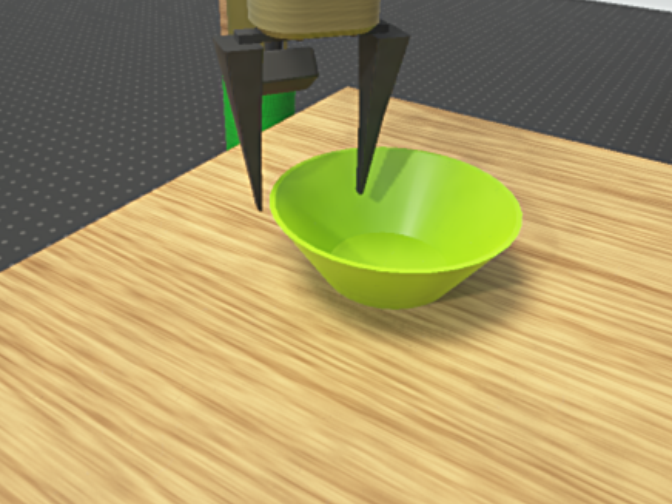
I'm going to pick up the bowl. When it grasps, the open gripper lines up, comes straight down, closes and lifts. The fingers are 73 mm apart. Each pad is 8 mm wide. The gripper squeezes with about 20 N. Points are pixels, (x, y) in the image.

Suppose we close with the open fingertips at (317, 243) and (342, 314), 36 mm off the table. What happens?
It swings in the fingers, since they grip too far from its center of mass.
